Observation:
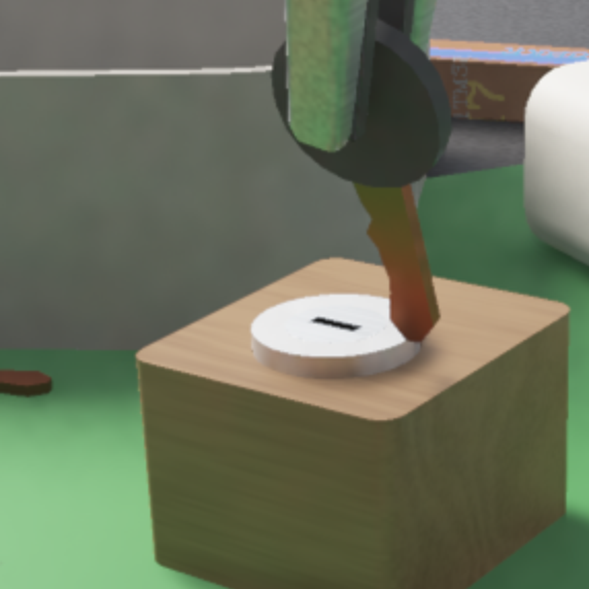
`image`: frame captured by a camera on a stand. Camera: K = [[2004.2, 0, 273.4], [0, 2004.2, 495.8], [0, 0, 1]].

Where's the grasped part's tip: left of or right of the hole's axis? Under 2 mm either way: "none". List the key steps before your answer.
Tip at (416, 337), hole at (335, 324)
Gap along the axis ≈ 1.4 mm
Pushed straight in, it lands at (416, 347)
Its miss has a component of 80.3 px right
Scale that way ≈ 7.97 px/mm
Offset = 80.3 / 7.97 = 10.1 mm
=> right
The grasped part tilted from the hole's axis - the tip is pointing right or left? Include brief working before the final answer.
Tip at (416, 337)
20 mm back along its center line: (385, 205)
If it were straight, that would be at (413, 180)
The difference has a component of 29.3 px left
At about 8.52 px/mm, that's 29.3 / 8.52 = 3.4 mm
Its top leans asin(3.4 / 20) = 10° that way, so its tip points right
=> right
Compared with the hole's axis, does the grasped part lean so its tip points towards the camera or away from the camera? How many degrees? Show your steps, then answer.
If it were straight, the grasped part would be seen about 68° from end-on
It's seen about 52° from end-on
Its top leans 68 - 52 = 16° towards the camera, so its tip points away from the camera
=> 16° away
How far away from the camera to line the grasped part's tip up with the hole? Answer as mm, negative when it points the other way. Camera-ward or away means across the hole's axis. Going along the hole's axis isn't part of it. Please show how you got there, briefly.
Tip at (416, 337), hole at (335, 324)
Gap along the axis ≈ 1.4 mm
Pushed straight in, it lands at (416, 347)
Its miss has a component of 26.3 px towards the camera
Scale that way ≈ 2.95 px/mm
Offset = 26.3 / 2.95 = 8.9 mm
=> 8.9
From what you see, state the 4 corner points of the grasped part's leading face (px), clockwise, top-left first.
(412, 330), (427, 333), (420, 343), (405, 340)
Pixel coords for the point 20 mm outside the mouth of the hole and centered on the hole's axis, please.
(329, 172)
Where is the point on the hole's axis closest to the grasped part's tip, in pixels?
(335, 313)
